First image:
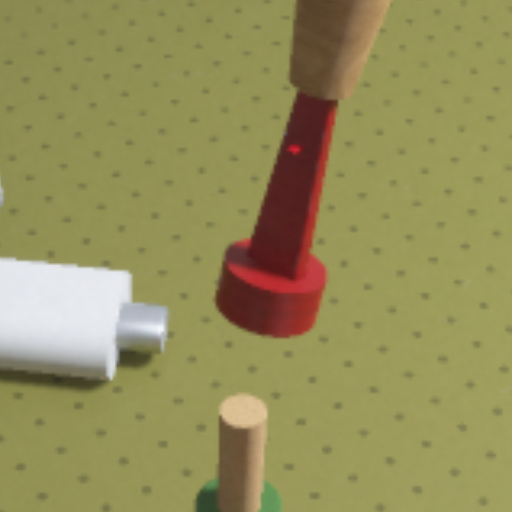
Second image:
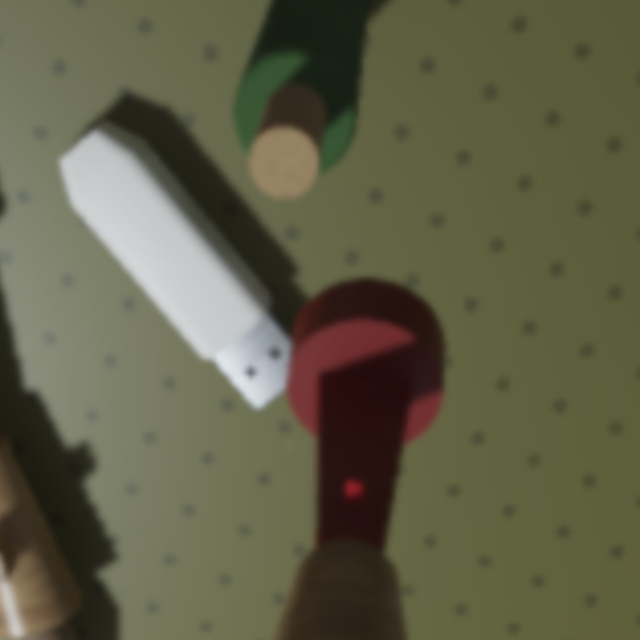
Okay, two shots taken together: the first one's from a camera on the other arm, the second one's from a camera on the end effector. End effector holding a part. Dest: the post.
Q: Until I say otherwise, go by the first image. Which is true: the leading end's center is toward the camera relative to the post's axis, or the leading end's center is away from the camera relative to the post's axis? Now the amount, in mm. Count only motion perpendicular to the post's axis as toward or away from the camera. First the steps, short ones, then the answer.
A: The first image: leading end at [264, 310], post at [243, 410]
The second image: leading end at [368, 344], post at [284, 163]
Let g be the gap along the axis, d the offset away from the first image's camera, and s the offset to the right in the first image
s ≈ 2.5 mm
In the first image it looks 16.2 mm out along the axis: 0.71 g + 0.7 d = 16.2
In the second image it looks 13.3 mm across the axis (right is positive): 0.74 d - 0.67 s = 13.3
Solving: g = 2.9 mm, d = 20.2 mm
Answer: Away, 20.2 mm
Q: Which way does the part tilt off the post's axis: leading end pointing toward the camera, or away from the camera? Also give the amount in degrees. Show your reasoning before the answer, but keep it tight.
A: Leading end at [264, 310]
30 mm back along its center line: [307, 139]
If it were straight, that would be at [274, 154]
The difference has a component of 22.3 px away from the camera
At about 4.03 px/mm, that's 22.3 / 4.03 = 5.5 mm
Its tail end leans asin(5.5 / 30) = 11° that way, so its leading end points toward the camera
Answer: Toward, 11°
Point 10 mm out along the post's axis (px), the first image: [245, 362]
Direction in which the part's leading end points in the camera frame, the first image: [-0.19, 0.78, 0.60]
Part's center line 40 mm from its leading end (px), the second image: [346, 590]
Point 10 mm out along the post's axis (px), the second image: [278, 189]
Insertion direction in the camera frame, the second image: [0.03, -0.55, 0.84]
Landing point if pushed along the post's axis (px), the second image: [369, 334]
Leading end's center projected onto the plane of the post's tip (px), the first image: [264, 324]
